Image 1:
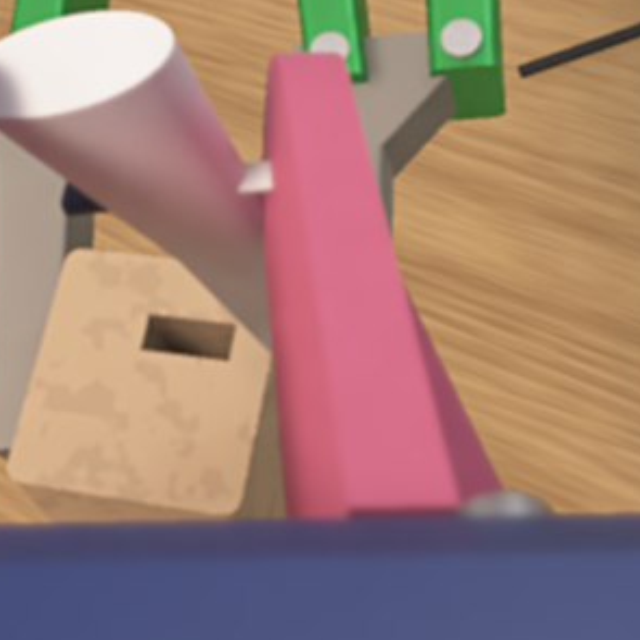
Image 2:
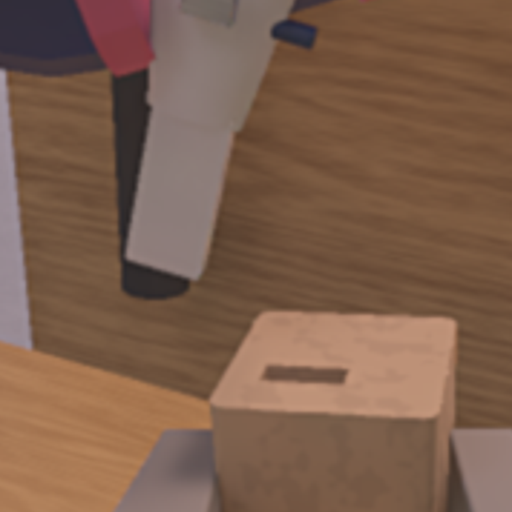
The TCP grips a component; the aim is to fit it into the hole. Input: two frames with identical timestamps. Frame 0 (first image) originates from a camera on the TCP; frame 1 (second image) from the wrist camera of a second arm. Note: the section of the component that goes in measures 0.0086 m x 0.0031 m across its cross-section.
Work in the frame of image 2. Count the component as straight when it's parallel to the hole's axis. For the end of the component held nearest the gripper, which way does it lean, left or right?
right

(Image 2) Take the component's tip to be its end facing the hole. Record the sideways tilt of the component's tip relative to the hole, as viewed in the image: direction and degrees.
Left, 16.1°

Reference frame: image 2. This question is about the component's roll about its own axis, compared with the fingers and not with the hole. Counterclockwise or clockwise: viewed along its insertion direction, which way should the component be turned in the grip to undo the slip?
It should be turned counterclockwise in the grip.

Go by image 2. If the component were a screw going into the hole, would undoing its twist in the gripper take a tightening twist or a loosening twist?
It would take a loosening twist of 14.8 degrees.

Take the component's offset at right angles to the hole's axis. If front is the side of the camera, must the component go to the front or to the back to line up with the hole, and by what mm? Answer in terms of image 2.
To the front, 8.3 mm.

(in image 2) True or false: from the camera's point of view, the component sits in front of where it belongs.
False

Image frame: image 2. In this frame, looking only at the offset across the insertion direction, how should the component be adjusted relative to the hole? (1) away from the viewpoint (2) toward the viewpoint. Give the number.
2

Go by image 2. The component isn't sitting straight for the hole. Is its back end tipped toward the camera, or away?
Toward

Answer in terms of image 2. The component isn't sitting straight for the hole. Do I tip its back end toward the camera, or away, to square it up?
Away

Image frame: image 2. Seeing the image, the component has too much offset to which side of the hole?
The left
